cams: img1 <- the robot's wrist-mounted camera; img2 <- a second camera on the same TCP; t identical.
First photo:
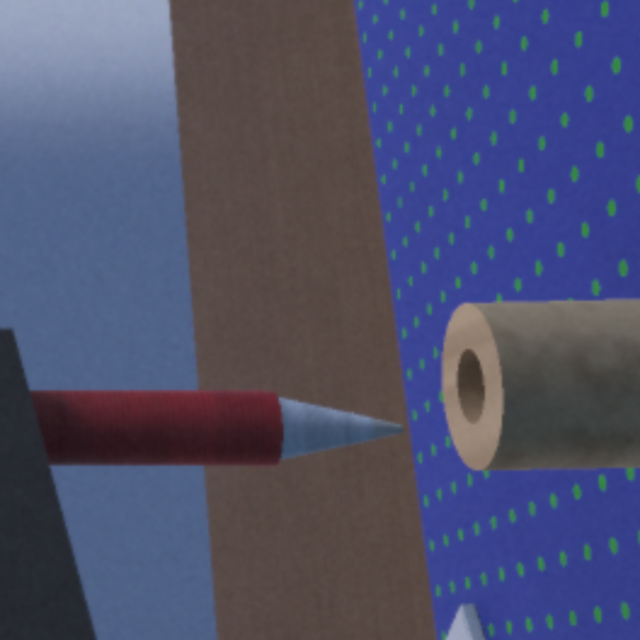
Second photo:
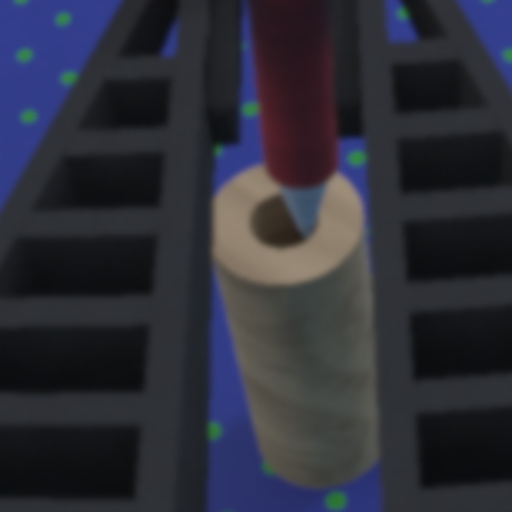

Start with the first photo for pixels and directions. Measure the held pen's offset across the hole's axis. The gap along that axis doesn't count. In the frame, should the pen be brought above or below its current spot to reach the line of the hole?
Above
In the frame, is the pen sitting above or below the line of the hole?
Below
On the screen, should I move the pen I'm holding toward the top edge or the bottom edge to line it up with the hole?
top
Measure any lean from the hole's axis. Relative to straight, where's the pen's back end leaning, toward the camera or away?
It's leaning toward the camera.
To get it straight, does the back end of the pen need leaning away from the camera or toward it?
Away from the camera
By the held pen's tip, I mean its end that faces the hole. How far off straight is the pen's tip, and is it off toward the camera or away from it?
2°, away from the camera
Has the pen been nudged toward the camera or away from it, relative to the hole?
Toward it
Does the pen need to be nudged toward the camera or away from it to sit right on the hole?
Away from it
